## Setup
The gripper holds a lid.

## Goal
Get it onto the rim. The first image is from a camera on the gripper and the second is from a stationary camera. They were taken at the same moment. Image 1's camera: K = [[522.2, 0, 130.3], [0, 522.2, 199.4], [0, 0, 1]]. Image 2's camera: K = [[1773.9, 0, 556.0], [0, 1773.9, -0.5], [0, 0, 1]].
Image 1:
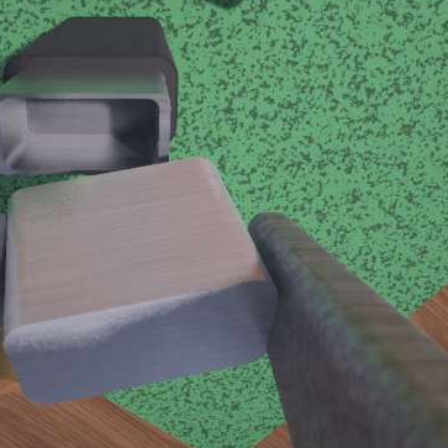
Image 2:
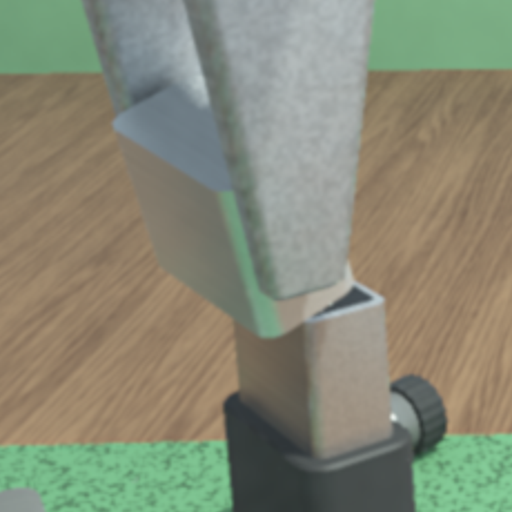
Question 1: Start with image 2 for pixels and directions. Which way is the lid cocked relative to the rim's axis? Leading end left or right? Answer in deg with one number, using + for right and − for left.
9
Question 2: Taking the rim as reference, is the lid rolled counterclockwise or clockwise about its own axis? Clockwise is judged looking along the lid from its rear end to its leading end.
counterclockwise
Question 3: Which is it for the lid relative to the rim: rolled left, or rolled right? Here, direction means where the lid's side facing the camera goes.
right
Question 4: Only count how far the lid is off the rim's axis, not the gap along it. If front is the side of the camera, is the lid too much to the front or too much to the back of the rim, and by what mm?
Too much to the front, 11.4 mm.
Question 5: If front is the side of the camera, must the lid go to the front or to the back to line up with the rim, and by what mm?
To the back, 11.4 mm.
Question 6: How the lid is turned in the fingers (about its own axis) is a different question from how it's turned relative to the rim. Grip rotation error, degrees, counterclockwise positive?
+6°
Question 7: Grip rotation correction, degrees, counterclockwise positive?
-6°
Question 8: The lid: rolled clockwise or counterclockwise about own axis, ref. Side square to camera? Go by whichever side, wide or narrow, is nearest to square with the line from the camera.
counterclockwise
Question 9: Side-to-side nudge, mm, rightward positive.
8.2 mm
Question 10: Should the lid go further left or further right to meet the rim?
right
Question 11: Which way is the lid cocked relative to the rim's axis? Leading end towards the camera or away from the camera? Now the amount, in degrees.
away, 15°
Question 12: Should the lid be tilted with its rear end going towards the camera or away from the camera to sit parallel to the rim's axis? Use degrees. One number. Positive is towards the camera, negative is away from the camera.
-15
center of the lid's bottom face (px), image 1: (117, 213)
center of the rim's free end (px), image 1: (79, 135)
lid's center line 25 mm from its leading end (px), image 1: (141, 325)
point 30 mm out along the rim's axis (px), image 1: (55, 202)
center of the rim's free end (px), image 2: (304, 285)
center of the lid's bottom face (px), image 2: (253, 272)
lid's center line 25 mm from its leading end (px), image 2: (217, 148)
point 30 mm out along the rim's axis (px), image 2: (291, 119)
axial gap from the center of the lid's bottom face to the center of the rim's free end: 7.5 mm
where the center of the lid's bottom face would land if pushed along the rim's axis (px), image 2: (257, 314)
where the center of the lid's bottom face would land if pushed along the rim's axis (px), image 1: (118, 196)
